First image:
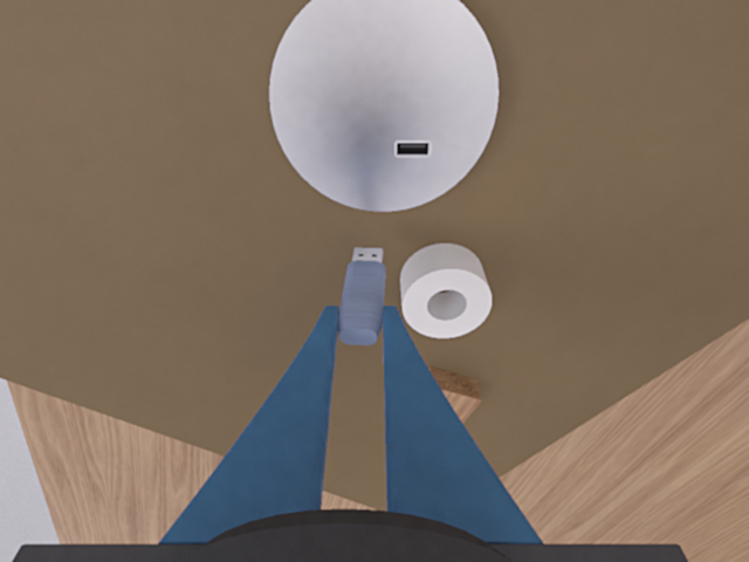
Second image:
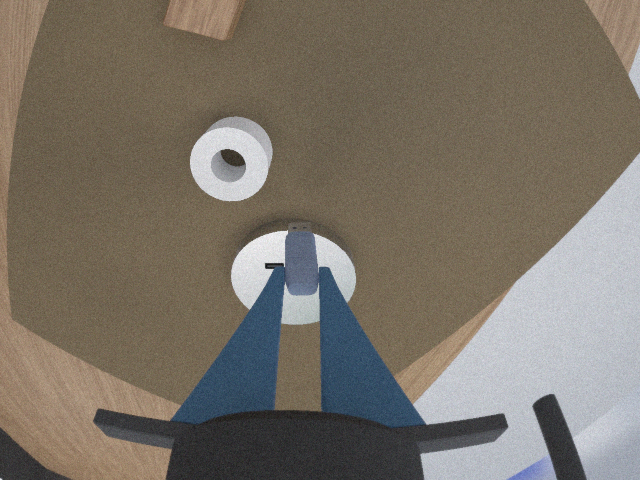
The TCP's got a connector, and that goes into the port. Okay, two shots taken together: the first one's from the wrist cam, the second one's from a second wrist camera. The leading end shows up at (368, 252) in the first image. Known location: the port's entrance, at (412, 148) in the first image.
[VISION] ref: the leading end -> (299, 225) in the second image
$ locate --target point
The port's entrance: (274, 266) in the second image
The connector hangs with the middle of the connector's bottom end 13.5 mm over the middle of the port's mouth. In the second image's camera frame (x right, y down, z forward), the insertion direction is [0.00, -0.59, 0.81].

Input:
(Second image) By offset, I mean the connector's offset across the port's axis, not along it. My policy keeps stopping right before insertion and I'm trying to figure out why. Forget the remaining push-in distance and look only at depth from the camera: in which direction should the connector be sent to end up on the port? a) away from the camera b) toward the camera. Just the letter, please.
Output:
a
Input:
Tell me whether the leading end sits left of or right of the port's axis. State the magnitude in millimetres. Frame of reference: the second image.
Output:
right, 12.0 mm
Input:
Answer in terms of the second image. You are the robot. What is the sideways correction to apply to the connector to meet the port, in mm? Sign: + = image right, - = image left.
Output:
-12.0 mm
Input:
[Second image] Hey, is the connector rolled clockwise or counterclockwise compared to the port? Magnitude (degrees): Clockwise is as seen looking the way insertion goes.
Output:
0°
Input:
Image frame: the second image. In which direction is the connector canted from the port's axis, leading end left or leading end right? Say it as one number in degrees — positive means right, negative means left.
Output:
-3
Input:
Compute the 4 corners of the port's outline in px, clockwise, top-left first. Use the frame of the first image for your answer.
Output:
(397, 142), (429, 142), (428, 155), (396, 155)
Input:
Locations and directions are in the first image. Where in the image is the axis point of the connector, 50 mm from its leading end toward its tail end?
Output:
(358, 336)
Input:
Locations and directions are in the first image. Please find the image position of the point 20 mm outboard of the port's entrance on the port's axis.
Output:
(416, 169)
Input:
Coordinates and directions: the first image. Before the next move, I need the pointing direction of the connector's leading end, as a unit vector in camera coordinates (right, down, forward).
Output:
[0.06, -0.60, 0.80]
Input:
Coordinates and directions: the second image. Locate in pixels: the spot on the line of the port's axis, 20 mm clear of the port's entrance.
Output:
(271, 287)
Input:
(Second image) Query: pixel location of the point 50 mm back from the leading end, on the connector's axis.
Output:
(302, 288)
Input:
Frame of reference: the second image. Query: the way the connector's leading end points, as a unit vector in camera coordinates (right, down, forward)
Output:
[-0.06, -0.58, 0.81]
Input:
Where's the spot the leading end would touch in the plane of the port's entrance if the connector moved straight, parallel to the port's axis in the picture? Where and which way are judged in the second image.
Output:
(300, 213)
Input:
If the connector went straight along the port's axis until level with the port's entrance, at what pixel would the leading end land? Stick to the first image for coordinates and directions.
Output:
(369, 235)
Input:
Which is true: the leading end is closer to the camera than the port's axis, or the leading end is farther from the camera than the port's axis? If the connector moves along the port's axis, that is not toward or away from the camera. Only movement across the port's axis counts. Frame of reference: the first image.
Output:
farther
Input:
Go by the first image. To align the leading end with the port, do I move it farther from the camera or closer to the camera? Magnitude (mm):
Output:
closer, 37.5 mm
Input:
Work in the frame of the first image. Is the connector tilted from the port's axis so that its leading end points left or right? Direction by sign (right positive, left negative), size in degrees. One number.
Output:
3
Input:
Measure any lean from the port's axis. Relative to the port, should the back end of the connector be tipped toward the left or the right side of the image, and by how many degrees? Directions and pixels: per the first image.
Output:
Toward the right side, 3 degrees
